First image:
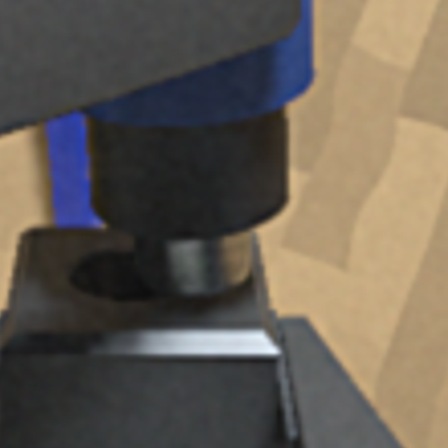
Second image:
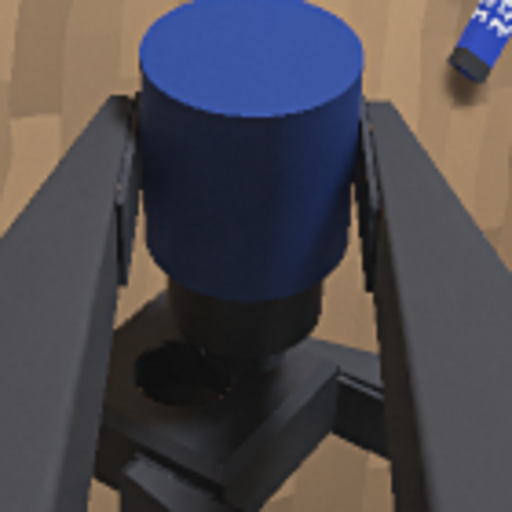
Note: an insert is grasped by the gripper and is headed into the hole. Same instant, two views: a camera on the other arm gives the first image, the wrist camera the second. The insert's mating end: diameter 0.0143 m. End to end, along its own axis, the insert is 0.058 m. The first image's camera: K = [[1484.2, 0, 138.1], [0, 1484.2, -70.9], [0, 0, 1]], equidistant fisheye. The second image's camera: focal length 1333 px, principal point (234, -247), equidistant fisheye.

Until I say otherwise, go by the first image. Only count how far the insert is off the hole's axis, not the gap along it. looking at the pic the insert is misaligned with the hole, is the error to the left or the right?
to the right
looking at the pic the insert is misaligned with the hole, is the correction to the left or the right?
to the left
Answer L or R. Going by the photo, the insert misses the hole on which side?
R
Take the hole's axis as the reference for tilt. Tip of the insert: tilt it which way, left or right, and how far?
3.3° to the left
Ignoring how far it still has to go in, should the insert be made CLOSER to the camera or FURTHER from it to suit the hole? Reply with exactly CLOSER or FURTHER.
FURTHER
